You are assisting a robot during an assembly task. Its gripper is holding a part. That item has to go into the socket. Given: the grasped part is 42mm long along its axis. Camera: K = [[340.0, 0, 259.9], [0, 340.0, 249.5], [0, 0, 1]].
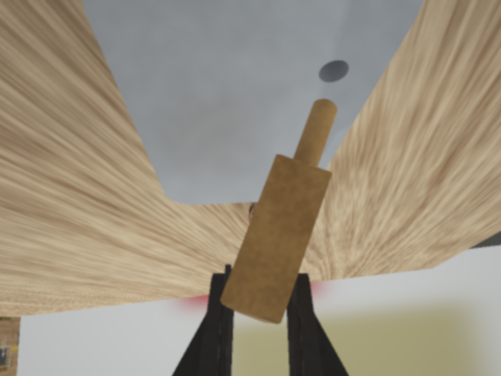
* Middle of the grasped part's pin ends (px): (306, 162)
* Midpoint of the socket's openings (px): (306, 137)
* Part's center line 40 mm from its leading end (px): (253, 308)
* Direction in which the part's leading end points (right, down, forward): [0.34, -0.92, 0.20]
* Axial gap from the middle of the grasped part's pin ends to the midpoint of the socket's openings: 7.8 mm
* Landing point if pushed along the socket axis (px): (303, 135)
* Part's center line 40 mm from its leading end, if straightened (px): (327, 317)
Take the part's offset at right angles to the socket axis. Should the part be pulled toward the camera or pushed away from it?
pushed
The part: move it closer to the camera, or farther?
Farther
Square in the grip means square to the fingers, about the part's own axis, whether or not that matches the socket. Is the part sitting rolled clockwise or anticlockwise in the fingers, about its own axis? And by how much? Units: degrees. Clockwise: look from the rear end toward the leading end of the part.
Clockwise, 1°
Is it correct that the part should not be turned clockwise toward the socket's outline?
No
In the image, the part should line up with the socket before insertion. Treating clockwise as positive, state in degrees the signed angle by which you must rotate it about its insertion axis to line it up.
+4°
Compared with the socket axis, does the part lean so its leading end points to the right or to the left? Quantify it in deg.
Right, 25°
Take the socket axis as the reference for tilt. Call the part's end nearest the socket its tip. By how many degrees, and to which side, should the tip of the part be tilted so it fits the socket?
25° to the left
